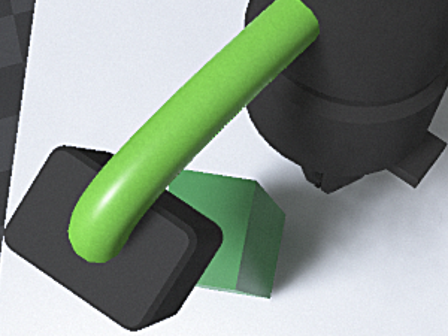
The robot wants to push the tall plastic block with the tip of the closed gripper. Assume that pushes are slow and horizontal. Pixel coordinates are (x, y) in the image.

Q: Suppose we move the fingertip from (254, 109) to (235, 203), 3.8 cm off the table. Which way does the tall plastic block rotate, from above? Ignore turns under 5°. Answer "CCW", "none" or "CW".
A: none
